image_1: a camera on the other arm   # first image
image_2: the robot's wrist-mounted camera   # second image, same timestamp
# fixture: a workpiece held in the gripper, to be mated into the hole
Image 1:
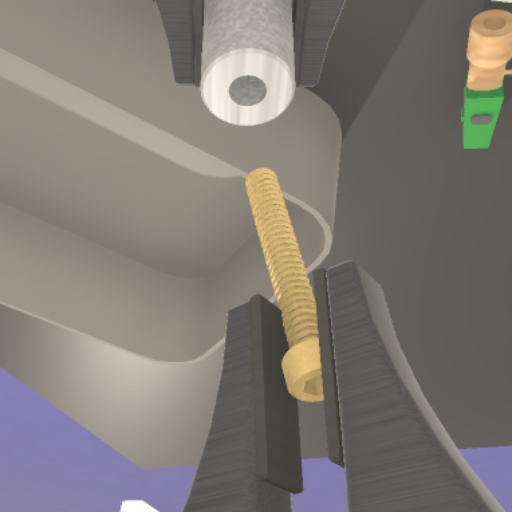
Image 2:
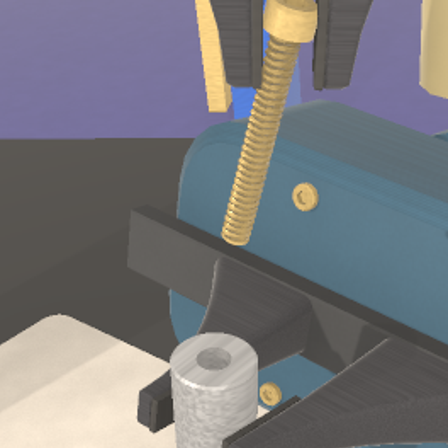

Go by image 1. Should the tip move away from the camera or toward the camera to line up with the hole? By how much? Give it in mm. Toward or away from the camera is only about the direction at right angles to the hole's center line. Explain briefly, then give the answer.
Image 1: tip at (260, 180), hole at (247, 91)
Image 2: tip at (235, 237), hole at (213, 358)
Let g be the gap along the axis, d the offset away from image 1's camera, and s the offset to the right in image 1
s ≈ 1.6 mm
In image 1 it looks 10.2 mm out along the axis: 0.65 g + 0.76 d - 0.01 s = 10.2
In image 2 it looks 16.2 mm out along the axis: 0.76 g - 0.5 d - 0.4 s = 16.2
Solving: g = 19.8 mm, d = -3.5 mm
Answer: 3.5 mm away
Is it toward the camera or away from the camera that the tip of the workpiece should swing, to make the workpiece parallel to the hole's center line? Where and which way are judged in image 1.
Toward
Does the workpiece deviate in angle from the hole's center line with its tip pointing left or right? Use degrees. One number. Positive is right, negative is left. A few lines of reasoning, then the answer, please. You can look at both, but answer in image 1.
Tip at (260, 180)
30 mm back along its center line: (317, 374)
If it were straight, that would be at (263, 401)
The difference has a component of 52.8 px right
At about 10.15 px/mm, that's 52.8 / 10.15 = 5.2 mm
Its rear end leans asin(5.2 / 30) = 10° that way, so its tip points left
Answer: -10
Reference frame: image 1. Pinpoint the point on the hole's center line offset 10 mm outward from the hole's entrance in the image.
(247, 143)
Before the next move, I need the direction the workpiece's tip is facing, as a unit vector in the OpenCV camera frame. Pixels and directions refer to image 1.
[-0.14, -0.78, 0.61]
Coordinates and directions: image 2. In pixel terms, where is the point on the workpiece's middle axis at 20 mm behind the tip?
(270, 96)
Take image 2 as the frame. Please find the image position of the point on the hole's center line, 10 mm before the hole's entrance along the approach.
(212, 304)
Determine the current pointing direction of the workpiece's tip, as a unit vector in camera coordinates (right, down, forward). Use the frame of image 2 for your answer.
[-0.24, 0.68, 0.69]
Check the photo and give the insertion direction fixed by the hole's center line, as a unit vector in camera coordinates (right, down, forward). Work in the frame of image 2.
[-0.02, 0.69, 0.72]
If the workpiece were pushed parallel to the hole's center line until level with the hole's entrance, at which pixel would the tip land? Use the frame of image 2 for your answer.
(236, 351)
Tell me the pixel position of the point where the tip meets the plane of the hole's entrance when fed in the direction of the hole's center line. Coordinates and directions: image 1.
(259, 70)
